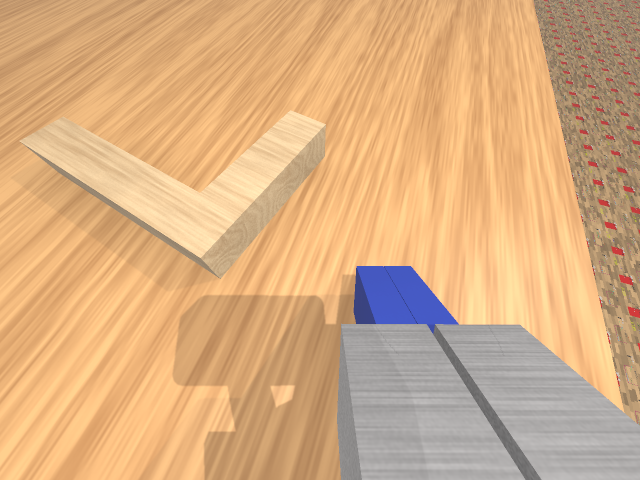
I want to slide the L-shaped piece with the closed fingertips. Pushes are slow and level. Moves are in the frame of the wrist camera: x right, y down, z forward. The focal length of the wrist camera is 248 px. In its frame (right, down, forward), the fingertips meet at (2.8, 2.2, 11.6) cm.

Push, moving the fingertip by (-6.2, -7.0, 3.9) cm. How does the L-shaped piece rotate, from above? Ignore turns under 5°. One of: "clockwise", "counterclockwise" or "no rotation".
counterclockwise
